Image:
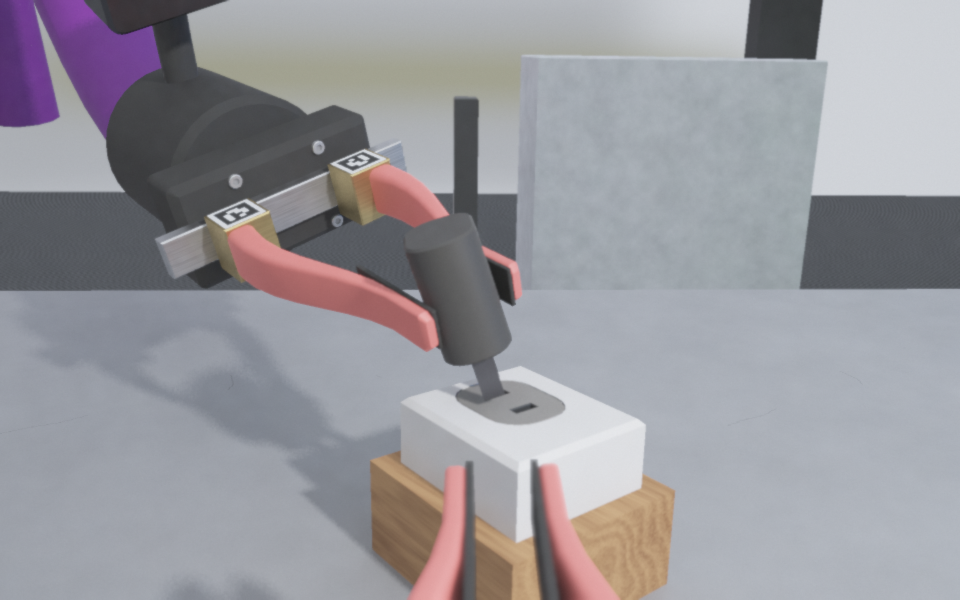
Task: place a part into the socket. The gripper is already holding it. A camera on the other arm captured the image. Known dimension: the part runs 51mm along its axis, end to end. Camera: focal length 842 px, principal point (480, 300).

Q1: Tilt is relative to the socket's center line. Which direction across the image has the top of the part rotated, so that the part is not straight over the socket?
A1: Left
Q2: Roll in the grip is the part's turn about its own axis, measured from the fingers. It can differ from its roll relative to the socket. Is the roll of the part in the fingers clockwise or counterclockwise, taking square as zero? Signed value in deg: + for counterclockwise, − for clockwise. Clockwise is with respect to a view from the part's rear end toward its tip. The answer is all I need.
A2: -30.6
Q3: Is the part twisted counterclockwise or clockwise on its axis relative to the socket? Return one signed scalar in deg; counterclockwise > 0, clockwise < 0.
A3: -32.4
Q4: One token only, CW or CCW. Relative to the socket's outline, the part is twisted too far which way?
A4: CW
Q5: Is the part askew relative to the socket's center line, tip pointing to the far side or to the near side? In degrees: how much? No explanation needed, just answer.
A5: 4.4° to the far side
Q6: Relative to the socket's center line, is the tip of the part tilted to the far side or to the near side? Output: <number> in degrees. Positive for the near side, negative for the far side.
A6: -4.4
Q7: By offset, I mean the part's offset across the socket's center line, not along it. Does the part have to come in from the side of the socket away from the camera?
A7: Yes
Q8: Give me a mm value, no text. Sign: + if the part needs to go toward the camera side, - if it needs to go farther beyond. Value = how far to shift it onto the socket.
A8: 2
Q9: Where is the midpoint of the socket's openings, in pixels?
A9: (509, 401)
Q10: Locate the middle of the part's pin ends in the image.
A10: (492, 388)
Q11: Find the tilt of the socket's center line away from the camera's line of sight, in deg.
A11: 66.5
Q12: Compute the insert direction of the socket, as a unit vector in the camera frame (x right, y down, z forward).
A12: [-0.01, 0.96, 0.29]
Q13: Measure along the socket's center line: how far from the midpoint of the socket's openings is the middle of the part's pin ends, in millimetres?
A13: 3 mm
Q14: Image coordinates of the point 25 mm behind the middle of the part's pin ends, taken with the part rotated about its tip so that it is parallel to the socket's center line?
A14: (493, 307)
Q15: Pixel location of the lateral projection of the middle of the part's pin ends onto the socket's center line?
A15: (510, 391)
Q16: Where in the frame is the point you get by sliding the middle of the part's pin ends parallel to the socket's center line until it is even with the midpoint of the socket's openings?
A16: (492, 398)
